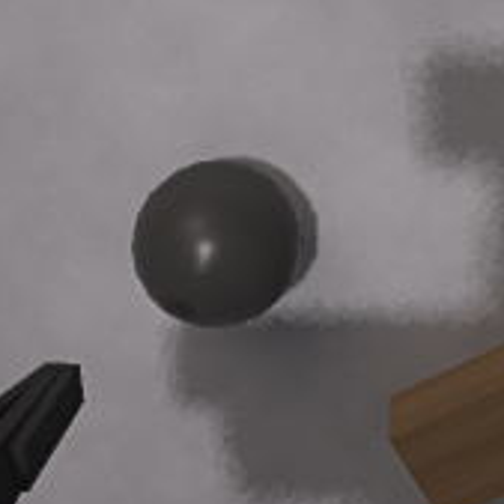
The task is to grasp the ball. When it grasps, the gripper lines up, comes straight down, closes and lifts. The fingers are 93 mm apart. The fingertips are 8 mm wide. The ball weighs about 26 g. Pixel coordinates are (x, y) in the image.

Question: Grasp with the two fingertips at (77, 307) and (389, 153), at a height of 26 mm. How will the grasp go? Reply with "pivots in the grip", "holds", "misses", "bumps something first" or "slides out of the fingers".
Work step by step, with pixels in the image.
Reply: Way in: clear.
The fingers overlap it by 18 mm from their tips.
Width at the pads: 41 mm
Once gripped, the pads press on it about 10° from head-on.
Weight: about 26 g
Center of mass: (218, 242), 3 mm horizontally from the middle of where it's gripped
The pads can hold that.
Answer: holds
